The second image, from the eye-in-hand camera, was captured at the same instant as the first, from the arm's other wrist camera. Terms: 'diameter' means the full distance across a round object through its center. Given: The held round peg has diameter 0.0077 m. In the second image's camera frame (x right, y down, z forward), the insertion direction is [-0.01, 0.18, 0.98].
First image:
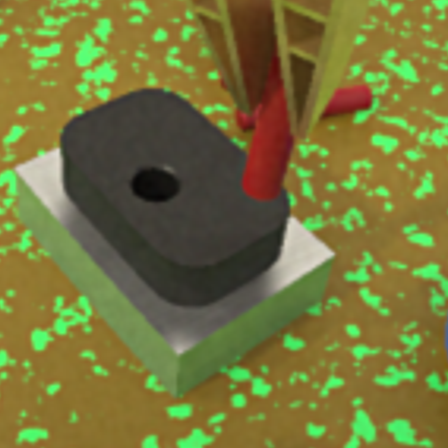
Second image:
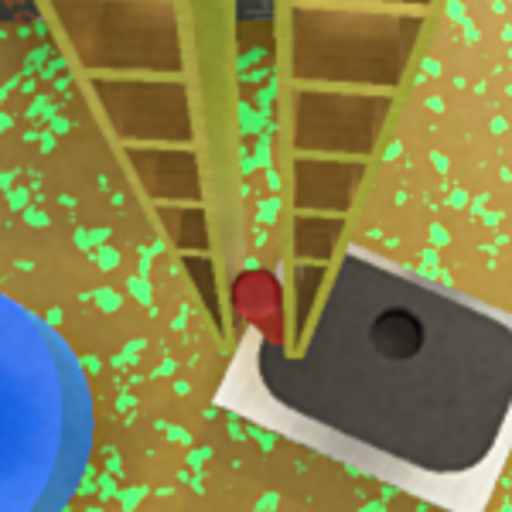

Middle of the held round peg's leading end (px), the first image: (260, 189)
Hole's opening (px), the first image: (155, 182)
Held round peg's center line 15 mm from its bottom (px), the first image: (276, 130)
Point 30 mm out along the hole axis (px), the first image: (162, 67)
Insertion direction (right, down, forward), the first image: [-0.20, 0.77, 0.61]
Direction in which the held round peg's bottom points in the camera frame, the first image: [-0.25, 0.78, 0.57]
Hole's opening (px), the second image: (397, 333)
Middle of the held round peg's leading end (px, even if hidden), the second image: (281, 324)
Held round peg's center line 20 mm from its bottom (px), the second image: (269, 310)
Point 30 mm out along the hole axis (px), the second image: (410, 304)
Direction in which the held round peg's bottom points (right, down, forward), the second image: [0.03, 0.14, 0.99]
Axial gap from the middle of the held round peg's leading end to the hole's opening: 10.1 mm
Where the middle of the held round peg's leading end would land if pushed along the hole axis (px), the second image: (283, 333)
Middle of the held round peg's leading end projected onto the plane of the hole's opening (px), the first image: (254, 224)
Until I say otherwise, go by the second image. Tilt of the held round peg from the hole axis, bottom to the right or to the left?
Right
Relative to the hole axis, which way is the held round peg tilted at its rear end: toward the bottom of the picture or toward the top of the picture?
Down
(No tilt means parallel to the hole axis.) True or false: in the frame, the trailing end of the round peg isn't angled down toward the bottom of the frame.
False
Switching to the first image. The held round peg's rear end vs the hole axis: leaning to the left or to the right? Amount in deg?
Right, 3°
